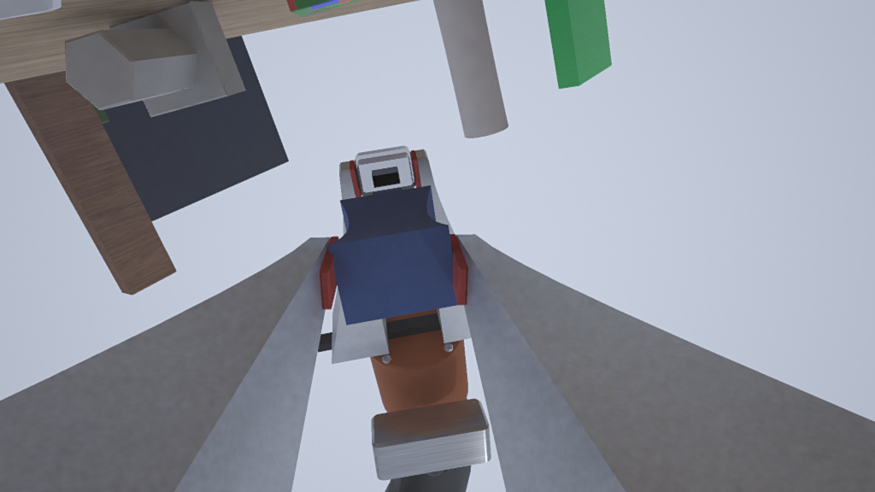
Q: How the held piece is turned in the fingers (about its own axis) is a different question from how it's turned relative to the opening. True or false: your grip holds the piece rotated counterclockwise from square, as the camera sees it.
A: True
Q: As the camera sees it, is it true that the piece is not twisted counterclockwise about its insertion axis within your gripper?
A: No
